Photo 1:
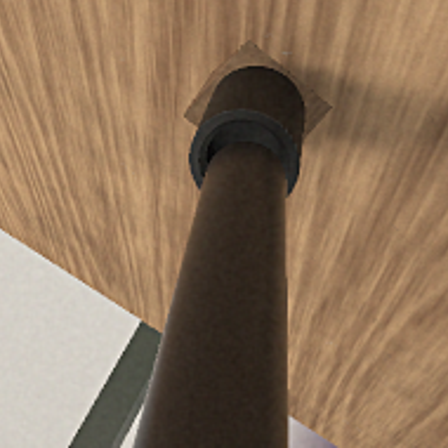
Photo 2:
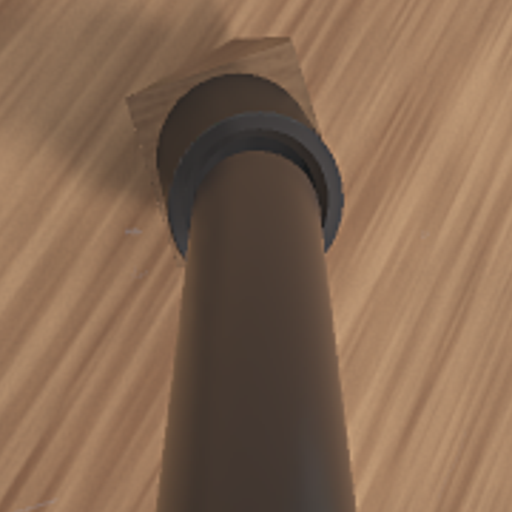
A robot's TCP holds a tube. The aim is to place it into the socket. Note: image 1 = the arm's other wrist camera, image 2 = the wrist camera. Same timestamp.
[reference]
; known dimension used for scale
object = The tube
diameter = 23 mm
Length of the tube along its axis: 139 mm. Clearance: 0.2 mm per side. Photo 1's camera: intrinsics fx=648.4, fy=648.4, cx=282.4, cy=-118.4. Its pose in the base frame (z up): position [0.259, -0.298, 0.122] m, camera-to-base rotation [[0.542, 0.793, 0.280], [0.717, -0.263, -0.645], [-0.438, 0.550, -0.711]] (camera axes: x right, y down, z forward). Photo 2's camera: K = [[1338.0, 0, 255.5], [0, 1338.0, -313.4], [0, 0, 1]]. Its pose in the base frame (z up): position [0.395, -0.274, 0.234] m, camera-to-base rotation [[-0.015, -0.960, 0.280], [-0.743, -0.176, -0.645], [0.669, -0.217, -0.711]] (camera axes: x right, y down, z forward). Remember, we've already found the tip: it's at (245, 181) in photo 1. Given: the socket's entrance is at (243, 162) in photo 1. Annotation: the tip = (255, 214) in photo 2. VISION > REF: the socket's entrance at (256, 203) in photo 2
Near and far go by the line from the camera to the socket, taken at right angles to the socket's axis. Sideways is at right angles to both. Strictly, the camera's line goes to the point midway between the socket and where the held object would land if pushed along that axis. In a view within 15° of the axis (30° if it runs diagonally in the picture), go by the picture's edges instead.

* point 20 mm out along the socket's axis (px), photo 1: (233, 204)
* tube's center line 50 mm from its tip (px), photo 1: (231, 295)
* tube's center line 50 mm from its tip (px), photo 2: (255, 354)
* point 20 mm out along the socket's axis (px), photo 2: (272, 241)
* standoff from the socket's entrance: 9.4 mm
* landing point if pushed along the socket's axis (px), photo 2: (249, 197)
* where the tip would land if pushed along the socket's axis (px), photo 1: (249, 163)
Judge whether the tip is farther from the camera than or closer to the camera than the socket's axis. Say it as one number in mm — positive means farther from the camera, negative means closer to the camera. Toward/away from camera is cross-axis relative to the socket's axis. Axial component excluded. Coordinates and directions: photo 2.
-1.5
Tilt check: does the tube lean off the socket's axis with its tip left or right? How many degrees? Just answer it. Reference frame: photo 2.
right, 9 deg
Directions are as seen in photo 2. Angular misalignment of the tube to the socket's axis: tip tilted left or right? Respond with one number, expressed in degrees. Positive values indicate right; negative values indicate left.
9
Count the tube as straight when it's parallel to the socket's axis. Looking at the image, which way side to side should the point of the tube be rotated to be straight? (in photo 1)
Right
